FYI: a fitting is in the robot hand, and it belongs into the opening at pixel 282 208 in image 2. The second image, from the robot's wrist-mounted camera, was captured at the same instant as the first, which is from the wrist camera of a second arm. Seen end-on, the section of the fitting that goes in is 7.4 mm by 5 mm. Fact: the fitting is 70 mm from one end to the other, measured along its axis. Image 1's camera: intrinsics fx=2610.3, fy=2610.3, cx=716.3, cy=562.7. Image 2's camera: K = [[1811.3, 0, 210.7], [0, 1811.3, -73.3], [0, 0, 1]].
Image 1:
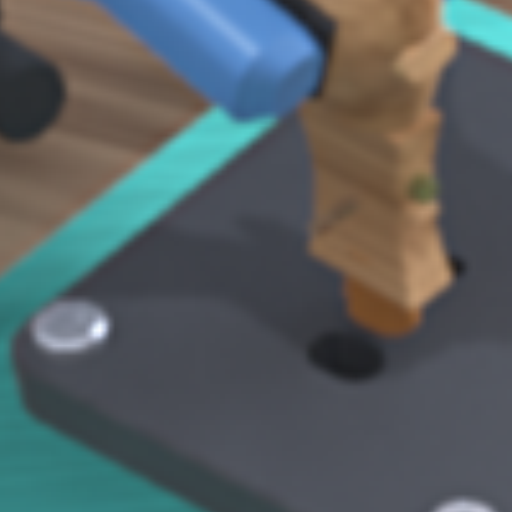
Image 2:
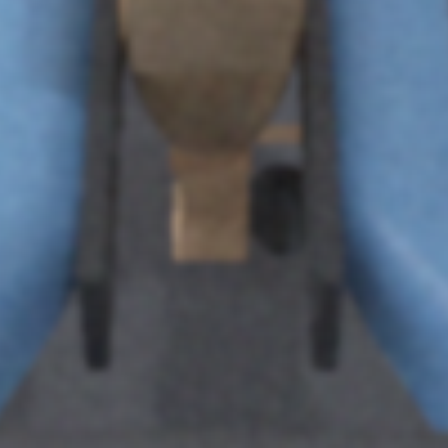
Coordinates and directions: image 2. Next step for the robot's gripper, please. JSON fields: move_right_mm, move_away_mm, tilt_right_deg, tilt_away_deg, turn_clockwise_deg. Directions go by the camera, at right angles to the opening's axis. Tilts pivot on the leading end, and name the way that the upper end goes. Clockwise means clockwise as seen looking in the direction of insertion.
{"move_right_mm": 5.7, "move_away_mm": 0.6, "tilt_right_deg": 0, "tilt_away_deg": 0, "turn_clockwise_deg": -4}
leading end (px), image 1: [384, 313]
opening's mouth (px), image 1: [345, 356]
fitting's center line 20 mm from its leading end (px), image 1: [369, 144]
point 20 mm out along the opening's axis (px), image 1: [328, 189]
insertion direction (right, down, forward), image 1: [-0.03, 0.67, 0.74]
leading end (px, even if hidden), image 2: [211, 207]
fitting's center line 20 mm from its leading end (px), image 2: [211, 109]
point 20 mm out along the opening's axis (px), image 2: [292, 111]
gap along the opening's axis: 1 mm
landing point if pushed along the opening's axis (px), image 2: [211, 211]
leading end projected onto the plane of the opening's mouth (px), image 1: [385, 322]
